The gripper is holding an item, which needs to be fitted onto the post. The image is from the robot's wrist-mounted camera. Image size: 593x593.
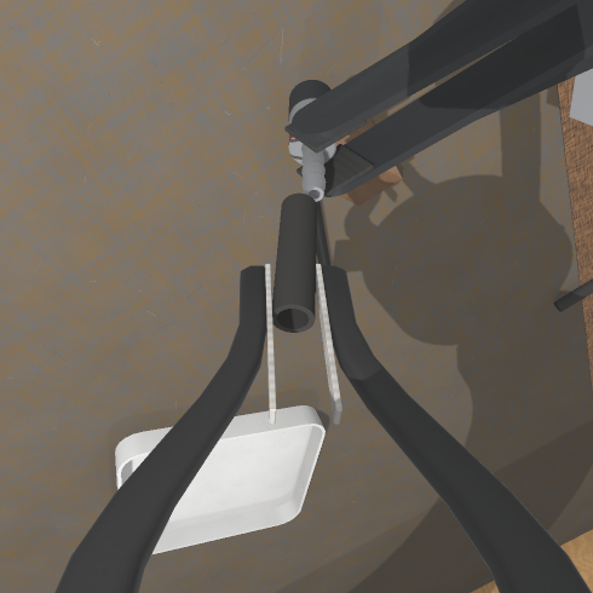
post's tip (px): (314, 194)
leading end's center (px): (299, 206)
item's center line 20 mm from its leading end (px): (296, 260)
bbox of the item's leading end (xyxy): [281, 192, 317, 220]
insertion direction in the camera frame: [0.06, -0.74, 0.67]
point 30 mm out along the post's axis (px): (317, 280)
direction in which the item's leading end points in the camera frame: [0.10, -0.71, 0.69]
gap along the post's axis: 2.8 mm
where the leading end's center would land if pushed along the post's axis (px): (299, 199)
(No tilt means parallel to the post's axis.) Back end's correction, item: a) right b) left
a
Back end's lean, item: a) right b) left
b
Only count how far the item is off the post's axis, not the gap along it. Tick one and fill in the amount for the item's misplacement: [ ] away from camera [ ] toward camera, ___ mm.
Away from camera, 1.6 mm
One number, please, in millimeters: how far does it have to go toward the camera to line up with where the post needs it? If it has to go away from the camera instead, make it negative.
+1.6 mm
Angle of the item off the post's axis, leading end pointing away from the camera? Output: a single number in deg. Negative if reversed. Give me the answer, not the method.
2
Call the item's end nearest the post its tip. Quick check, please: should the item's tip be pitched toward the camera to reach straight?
Yes
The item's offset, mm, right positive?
-3.9 mm
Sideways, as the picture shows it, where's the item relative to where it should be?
Too far left
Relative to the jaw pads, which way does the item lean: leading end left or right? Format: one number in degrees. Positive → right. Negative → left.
6
